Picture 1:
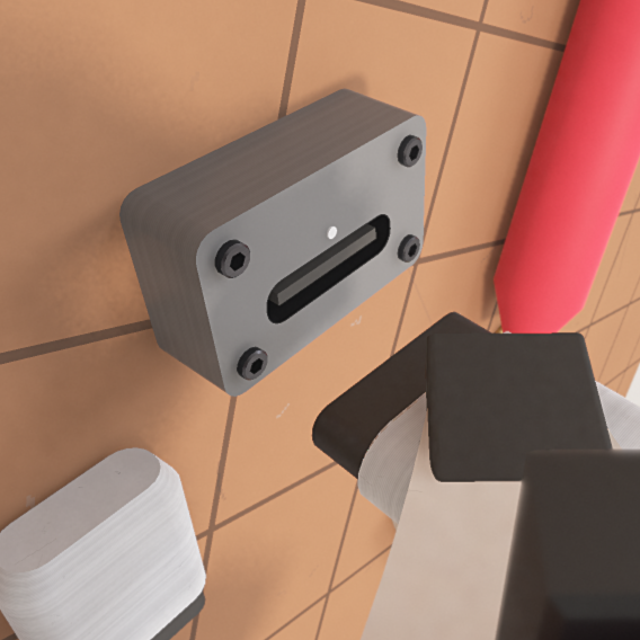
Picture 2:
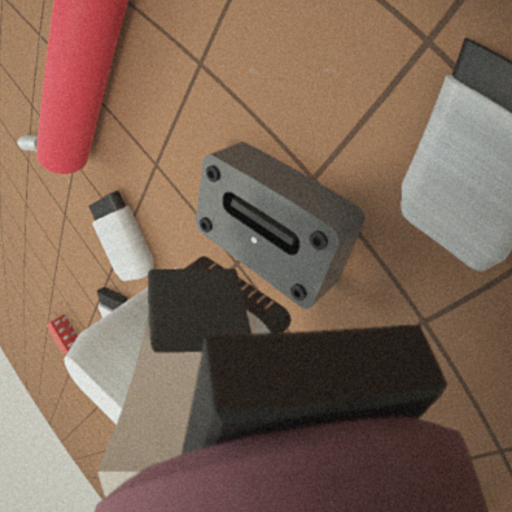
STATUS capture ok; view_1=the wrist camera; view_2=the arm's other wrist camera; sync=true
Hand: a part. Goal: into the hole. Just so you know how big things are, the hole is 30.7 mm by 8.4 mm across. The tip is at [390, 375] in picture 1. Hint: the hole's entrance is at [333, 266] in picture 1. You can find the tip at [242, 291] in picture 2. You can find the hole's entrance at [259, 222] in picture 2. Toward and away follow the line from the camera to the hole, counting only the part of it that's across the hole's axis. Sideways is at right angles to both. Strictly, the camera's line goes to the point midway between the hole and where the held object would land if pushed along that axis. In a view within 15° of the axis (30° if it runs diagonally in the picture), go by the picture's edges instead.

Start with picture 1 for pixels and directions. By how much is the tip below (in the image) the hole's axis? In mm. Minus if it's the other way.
+10.5

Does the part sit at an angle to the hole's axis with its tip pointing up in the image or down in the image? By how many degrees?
up, 3°
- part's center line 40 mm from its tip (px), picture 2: [124, 388]
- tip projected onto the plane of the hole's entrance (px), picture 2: [296, 251]
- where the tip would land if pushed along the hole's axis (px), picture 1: [268, 304]
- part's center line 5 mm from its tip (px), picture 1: [416, 392]
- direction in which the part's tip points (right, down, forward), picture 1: [-0.74, -0.46, 0.48]
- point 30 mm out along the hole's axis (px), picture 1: [480, 342]

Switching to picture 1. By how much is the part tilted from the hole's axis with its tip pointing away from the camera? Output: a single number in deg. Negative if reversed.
+3

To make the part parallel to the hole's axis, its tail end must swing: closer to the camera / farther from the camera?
farther

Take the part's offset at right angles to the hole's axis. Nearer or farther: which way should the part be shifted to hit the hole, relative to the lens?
Farther

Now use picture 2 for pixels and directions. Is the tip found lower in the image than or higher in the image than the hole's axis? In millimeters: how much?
lower, 13.3 mm

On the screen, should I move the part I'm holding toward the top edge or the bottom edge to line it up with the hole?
top
